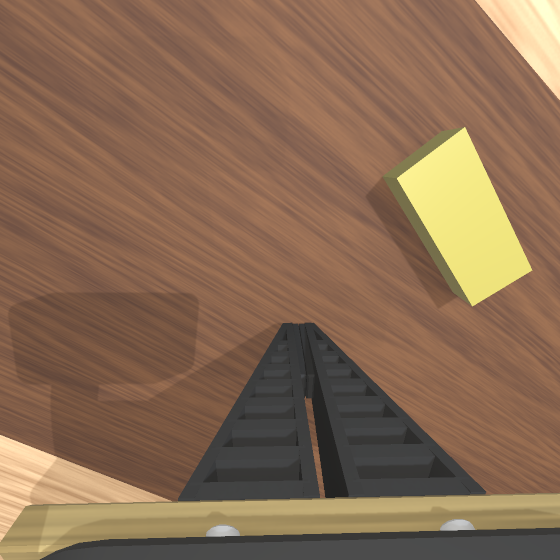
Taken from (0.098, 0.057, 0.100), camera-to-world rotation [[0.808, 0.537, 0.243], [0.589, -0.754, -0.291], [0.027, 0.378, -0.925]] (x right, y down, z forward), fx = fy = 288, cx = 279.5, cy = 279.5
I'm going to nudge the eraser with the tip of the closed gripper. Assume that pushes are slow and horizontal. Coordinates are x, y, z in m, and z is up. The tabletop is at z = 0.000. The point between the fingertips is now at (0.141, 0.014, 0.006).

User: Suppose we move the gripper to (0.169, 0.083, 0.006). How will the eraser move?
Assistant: It slides, and turns counterclockwise by about 45° (seen from above).

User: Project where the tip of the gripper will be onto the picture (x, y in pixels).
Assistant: (490, 229)

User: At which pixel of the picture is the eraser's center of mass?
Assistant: (457, 223)
